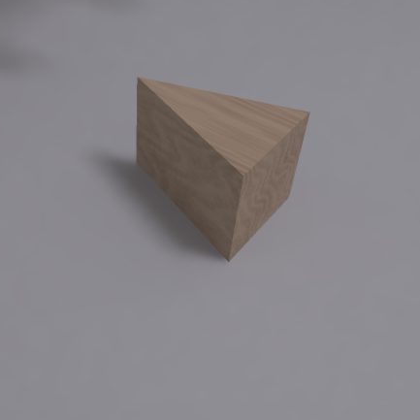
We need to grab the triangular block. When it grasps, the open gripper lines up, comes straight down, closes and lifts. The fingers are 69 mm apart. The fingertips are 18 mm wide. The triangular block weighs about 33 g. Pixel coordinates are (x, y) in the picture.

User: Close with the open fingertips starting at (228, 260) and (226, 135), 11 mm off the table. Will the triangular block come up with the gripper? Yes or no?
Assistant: Yes
